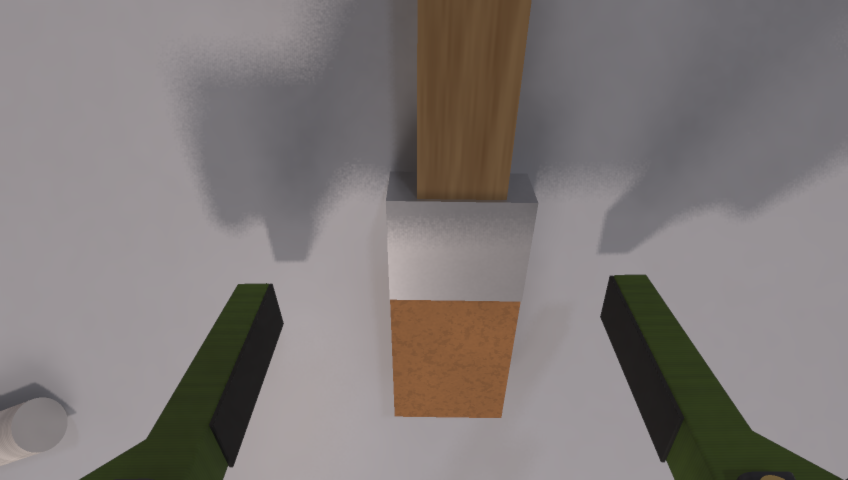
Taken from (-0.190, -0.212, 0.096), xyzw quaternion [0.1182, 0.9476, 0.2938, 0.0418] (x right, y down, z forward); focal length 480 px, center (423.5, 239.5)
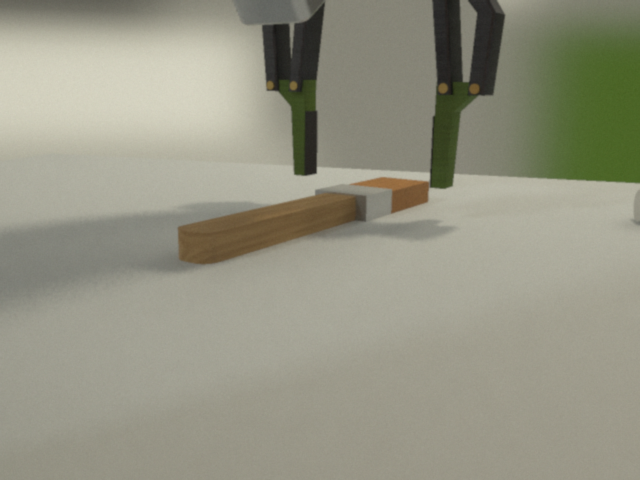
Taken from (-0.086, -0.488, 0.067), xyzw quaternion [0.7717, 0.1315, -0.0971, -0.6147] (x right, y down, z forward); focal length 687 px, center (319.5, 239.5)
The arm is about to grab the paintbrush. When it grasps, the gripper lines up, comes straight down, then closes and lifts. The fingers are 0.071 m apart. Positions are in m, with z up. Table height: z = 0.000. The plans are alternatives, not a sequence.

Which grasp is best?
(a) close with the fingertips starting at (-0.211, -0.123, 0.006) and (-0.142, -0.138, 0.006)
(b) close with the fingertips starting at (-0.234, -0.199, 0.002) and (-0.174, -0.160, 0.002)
(a)
